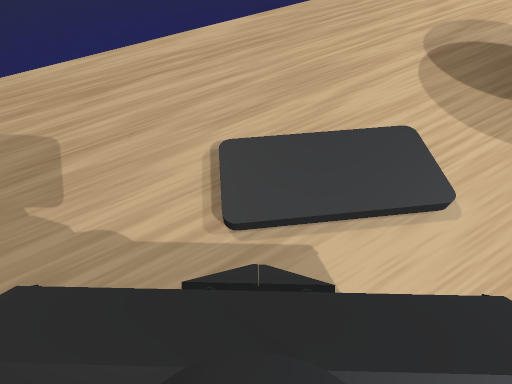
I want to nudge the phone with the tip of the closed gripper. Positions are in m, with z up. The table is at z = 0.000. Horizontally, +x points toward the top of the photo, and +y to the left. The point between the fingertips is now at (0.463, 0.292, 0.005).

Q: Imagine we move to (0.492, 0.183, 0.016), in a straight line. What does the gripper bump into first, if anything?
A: Nothing

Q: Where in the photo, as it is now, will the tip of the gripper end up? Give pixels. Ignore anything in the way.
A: (451, 210)
